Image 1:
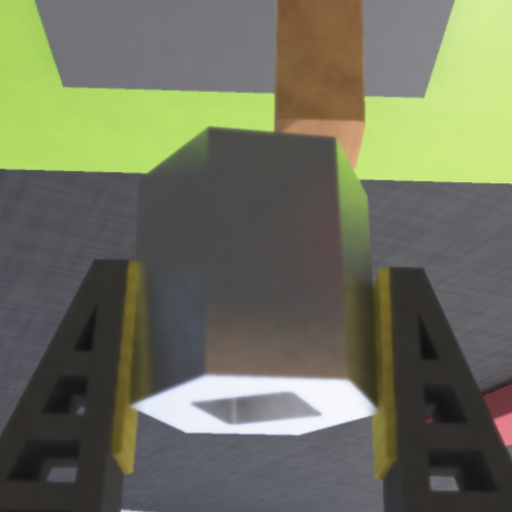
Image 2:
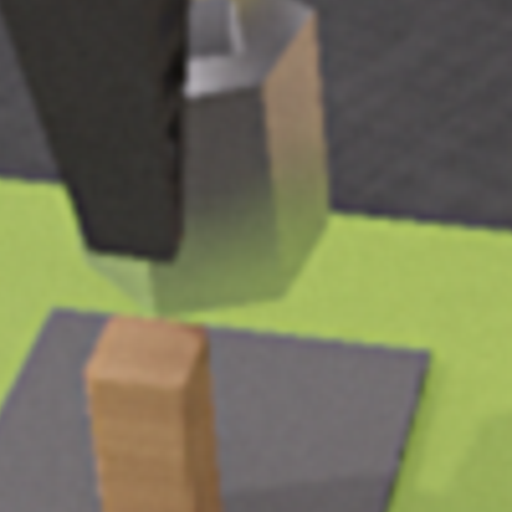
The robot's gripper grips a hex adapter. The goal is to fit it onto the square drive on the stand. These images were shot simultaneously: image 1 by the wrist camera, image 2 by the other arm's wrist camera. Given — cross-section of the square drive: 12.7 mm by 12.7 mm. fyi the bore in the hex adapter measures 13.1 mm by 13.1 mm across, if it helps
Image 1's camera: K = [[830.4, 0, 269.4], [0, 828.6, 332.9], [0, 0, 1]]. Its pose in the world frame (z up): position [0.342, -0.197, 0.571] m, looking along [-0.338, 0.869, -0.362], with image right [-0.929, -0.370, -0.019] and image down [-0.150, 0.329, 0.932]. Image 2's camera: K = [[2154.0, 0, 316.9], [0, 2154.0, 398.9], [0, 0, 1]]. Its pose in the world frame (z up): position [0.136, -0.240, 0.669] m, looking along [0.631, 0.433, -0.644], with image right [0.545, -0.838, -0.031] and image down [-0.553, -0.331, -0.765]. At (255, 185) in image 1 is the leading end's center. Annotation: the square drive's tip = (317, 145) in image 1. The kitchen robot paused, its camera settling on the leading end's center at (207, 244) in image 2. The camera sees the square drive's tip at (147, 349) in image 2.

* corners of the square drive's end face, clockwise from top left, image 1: (275, 118), (366, 121), (355, 170), (272, 168)
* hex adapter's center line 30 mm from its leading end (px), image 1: (258, 401)
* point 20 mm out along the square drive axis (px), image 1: (317, 269)
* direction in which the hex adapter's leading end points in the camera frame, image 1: [-0.02, -0.94, 0.33]
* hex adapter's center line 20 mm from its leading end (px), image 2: (190, 110)
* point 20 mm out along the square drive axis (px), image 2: (133, 218)
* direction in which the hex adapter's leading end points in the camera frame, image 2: [0.07, 0.74, 0.66]
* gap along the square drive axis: 10.8 mm
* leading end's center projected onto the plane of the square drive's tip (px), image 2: (212, 312)
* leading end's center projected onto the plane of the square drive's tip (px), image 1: (257, 118)
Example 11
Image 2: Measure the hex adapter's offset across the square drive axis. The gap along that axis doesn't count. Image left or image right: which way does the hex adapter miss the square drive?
Image right
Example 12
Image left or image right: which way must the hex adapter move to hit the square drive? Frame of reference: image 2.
Image left
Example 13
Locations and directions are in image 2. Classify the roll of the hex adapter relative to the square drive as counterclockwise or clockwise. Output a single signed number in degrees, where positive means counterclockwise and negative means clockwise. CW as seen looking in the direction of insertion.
+22
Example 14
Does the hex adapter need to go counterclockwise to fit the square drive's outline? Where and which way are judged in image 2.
No
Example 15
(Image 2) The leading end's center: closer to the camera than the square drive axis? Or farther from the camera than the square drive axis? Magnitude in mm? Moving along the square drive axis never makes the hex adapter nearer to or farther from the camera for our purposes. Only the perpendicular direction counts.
farther, 6.4 mm
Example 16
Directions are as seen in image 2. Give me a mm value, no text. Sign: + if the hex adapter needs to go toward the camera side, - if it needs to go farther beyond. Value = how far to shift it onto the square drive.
6.4
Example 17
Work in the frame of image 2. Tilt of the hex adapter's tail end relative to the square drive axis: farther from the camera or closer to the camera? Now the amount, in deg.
closer, 1°
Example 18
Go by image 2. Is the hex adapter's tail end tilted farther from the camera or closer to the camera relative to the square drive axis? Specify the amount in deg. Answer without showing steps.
closer, 1°
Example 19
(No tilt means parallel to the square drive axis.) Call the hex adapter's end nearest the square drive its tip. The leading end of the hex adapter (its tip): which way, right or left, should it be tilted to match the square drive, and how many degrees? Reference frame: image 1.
Right, 2°
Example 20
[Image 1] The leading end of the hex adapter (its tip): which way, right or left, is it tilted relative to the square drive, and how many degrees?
Left, 2°
